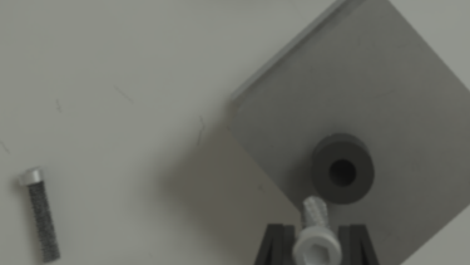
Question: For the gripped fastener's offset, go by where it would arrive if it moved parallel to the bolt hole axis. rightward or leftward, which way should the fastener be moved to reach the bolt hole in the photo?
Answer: rightward
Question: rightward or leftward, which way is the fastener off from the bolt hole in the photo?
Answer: leftward
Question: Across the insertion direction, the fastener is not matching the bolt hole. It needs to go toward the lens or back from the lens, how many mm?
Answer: Toward the lens, 4 mm.
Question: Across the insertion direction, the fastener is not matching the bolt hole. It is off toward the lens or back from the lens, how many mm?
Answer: Back from the lens, 4 mm.
